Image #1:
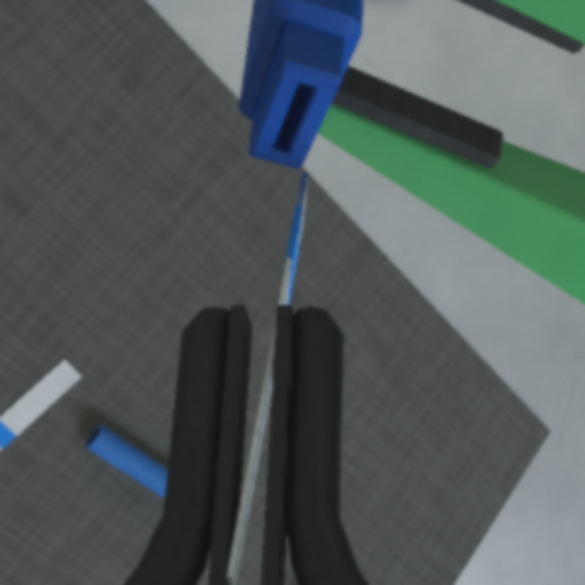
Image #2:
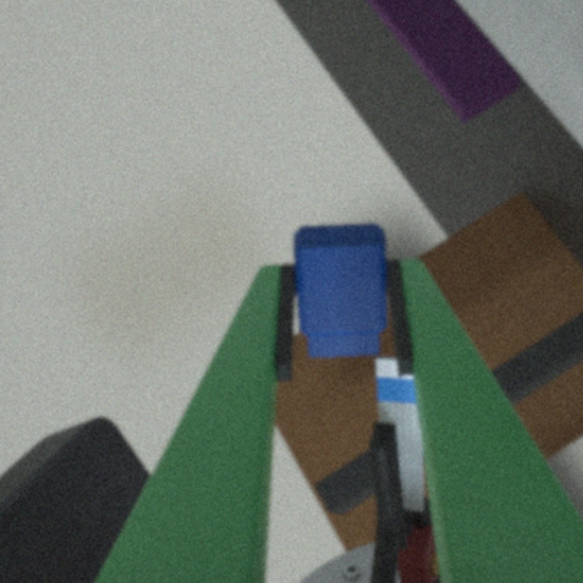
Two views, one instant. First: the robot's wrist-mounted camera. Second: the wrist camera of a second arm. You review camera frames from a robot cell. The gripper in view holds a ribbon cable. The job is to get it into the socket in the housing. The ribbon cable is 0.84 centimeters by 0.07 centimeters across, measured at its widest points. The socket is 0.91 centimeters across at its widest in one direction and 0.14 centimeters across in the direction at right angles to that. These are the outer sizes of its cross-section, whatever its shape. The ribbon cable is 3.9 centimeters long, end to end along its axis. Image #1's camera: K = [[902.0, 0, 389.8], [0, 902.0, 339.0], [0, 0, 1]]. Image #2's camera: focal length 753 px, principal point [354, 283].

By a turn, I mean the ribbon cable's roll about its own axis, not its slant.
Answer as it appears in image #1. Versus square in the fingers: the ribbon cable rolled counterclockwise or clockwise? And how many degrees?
8 degrees clockwise
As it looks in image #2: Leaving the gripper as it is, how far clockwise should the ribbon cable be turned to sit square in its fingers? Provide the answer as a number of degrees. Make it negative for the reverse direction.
+8
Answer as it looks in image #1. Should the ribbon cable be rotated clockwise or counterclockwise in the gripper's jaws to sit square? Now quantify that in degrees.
8 degrees counterclockwise
